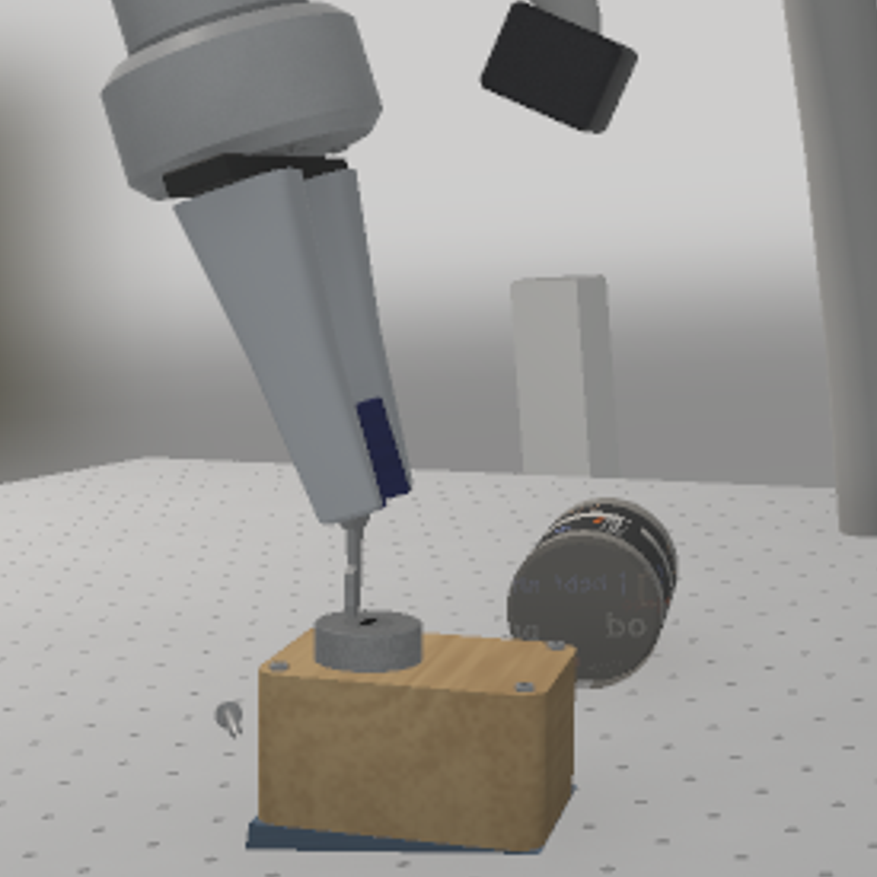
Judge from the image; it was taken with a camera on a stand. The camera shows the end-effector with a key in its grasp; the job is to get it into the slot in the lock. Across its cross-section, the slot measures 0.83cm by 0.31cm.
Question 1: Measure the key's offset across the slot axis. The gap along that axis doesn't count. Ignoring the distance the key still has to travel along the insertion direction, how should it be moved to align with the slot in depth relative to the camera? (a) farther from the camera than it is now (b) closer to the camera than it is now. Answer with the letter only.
a
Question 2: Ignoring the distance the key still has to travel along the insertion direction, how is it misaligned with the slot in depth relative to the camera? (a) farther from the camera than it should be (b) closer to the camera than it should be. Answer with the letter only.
b
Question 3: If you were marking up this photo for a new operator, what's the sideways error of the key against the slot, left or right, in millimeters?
Left, 4.3 mm
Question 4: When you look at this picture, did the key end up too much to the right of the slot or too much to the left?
left
